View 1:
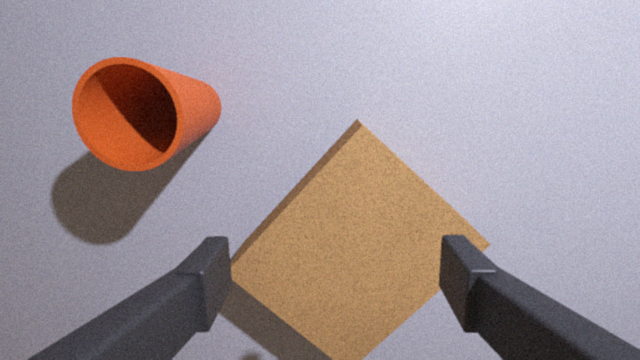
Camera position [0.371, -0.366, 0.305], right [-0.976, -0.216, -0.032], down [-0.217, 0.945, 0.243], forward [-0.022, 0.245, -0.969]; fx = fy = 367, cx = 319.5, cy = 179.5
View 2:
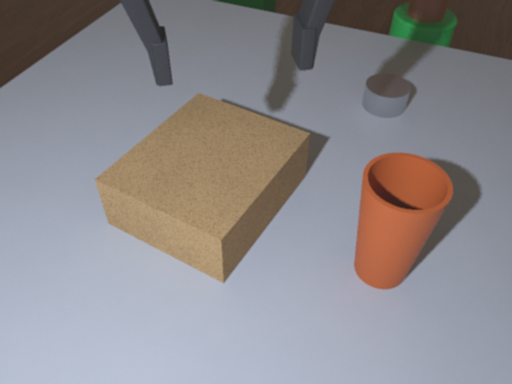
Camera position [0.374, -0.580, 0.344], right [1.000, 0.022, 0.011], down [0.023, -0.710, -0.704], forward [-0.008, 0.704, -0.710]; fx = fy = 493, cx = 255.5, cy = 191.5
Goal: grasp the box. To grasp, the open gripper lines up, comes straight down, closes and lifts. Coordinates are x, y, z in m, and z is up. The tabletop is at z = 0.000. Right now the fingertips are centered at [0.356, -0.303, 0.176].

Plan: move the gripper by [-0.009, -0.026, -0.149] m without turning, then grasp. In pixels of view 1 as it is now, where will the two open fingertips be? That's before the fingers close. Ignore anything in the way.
[299, 144] and [405, 142]

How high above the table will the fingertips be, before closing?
0.026 m

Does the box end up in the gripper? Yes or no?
No
